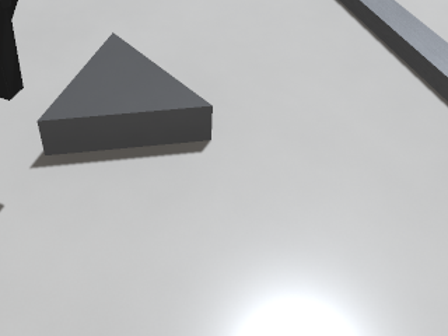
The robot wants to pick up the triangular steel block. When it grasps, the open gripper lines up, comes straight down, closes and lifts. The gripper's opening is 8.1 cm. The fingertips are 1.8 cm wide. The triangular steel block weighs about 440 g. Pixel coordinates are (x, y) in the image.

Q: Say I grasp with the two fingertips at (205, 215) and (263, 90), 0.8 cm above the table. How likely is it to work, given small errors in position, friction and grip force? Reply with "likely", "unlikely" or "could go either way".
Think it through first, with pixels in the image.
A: Way in: clear.
Between the pads: nothing. They close 0.6 cm to the side of it.
Answer: unlikely
